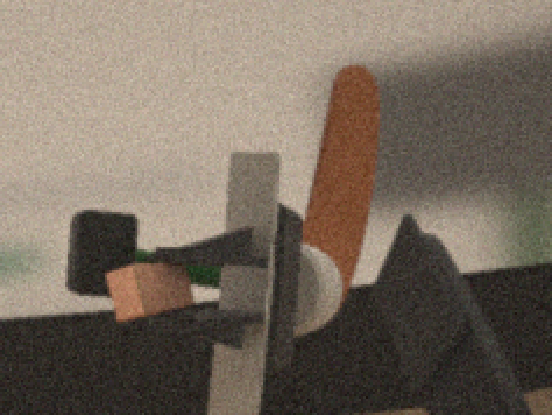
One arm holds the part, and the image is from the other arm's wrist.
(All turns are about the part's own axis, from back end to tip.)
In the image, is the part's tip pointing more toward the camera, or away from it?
Toward
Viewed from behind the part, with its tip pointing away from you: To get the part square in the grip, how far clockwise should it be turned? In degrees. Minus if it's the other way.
-20
